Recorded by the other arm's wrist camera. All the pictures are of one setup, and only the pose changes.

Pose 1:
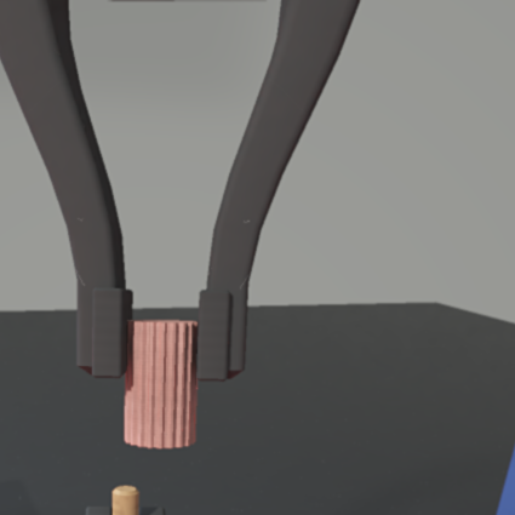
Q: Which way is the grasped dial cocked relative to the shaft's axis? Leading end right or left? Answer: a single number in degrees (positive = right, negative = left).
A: 0
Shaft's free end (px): (125, 488)
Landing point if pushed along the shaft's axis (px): (158, 488)

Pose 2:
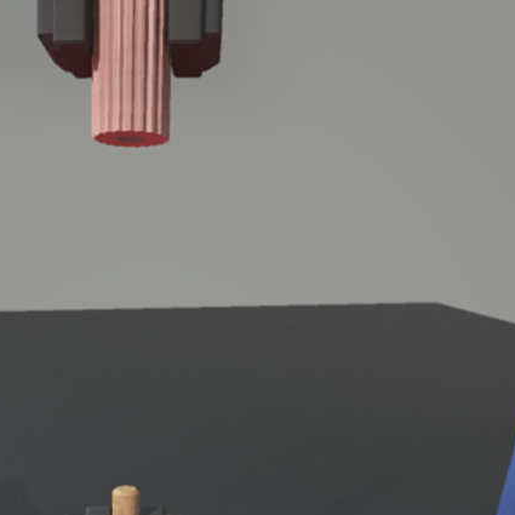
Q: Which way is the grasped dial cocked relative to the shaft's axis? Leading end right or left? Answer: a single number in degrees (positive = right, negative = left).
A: 0
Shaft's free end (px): (125, 488)
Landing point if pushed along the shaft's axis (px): (126, 488)

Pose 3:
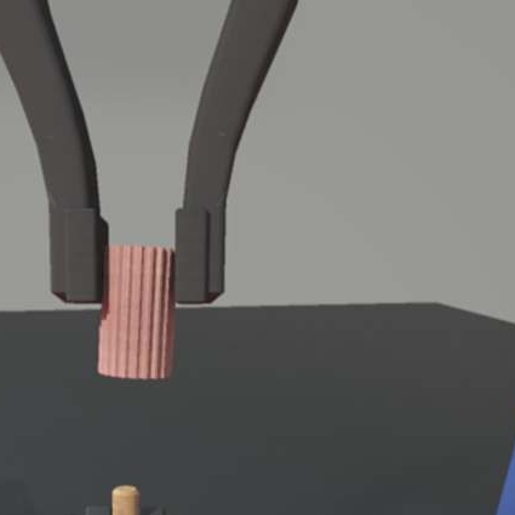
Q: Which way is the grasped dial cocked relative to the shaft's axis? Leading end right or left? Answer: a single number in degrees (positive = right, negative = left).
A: -2
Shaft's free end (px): (125, 488)
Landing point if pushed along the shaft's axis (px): (133, 489)

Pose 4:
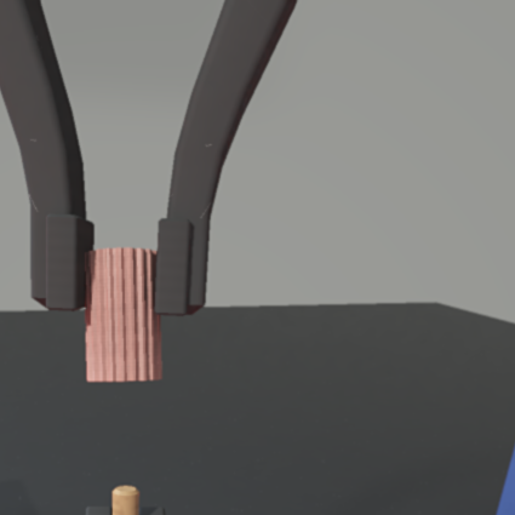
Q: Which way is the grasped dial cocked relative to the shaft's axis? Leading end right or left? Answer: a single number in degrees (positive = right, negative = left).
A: 2
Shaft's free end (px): (125, 488)
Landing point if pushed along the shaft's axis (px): (123, 492)

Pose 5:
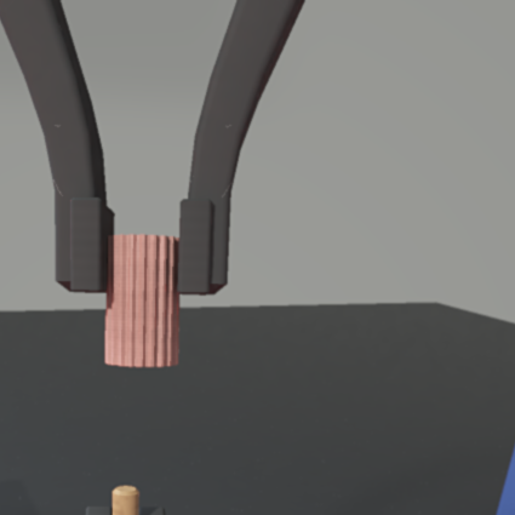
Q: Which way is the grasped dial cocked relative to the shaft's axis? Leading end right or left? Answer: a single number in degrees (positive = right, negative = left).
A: 0
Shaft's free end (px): (125, 488)
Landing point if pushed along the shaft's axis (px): (139, 488)

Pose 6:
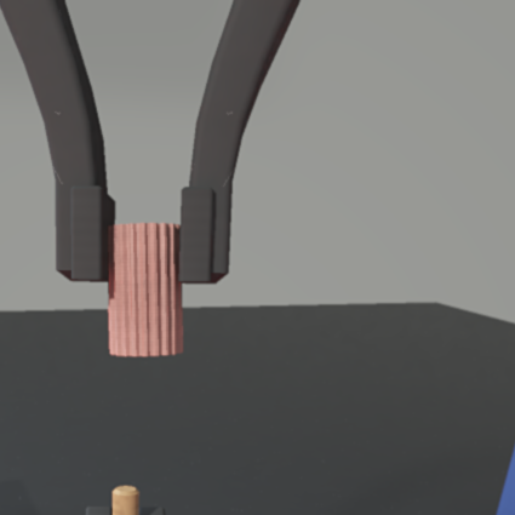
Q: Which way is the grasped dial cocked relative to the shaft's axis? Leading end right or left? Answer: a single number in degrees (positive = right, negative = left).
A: 2
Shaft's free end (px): (125, 488)
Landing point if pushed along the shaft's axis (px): (143, 488)

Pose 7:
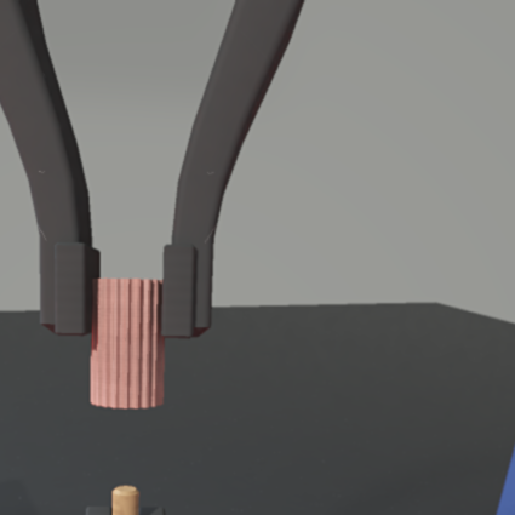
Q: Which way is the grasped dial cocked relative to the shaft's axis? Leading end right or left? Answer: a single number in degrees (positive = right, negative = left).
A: 0
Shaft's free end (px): (125, 488)
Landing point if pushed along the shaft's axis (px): (125, 488)

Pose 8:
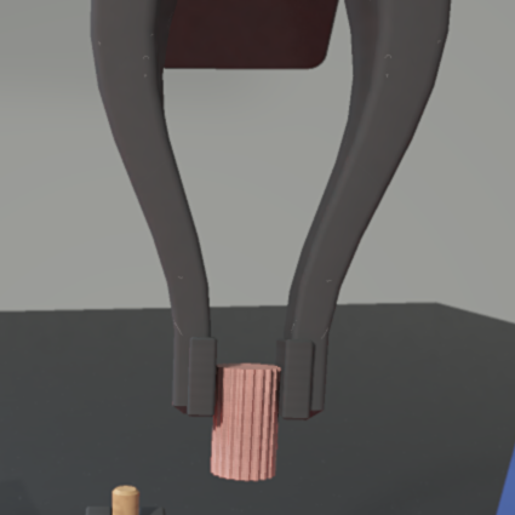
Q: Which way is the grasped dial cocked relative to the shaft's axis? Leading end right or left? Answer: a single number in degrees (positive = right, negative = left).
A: 0
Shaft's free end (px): (125, 488)
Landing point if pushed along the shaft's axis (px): (242, 473)
